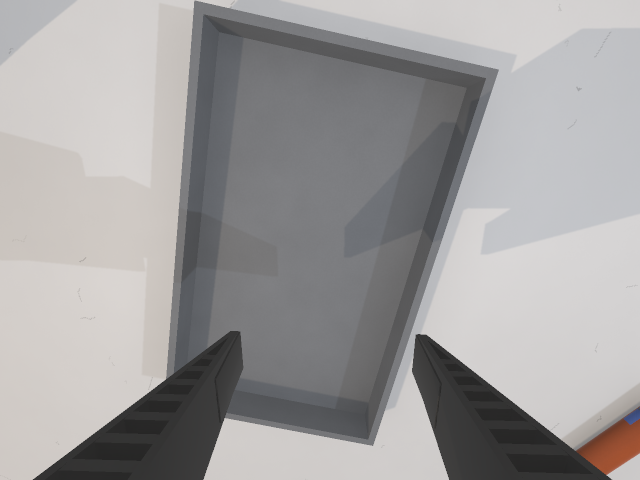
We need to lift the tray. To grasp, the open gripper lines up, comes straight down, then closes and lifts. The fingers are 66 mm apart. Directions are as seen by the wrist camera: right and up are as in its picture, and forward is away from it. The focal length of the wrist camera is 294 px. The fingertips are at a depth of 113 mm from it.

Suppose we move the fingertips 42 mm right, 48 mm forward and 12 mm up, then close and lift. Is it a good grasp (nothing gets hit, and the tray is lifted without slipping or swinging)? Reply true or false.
true

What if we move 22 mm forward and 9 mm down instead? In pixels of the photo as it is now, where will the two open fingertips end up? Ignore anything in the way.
(254, 351) and (398, 354)

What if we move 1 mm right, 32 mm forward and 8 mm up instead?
(260, 309) and (394, 311)
